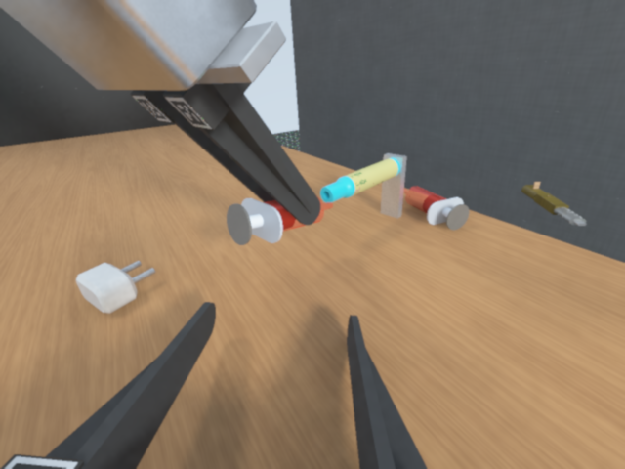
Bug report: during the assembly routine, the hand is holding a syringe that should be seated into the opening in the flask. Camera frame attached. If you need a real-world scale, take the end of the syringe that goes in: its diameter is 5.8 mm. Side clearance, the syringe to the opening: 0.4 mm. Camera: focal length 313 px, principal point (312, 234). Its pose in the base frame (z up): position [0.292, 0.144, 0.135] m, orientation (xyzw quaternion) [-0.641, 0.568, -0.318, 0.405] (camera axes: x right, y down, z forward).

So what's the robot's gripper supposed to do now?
Tilt the syringe's back end 9 degrees down in the image and 5 degrees away from the camera, pivoting on its tip. Shift the syringe 0.79 cm up in the image and 0.28 cm away from the camera. Then push it straight in.
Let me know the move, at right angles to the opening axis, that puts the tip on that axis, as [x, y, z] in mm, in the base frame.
[3.8, 5.2, 5.4]
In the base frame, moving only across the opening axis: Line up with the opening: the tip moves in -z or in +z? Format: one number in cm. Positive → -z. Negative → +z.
-0.54
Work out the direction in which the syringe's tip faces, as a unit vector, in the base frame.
[0.79, -0.58, -0.17]
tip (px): (330, 205)
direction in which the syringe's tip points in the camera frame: [0.70, -0.20, 0.68]
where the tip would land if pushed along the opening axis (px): (332, 204)
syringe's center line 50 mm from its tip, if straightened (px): (278, 229)
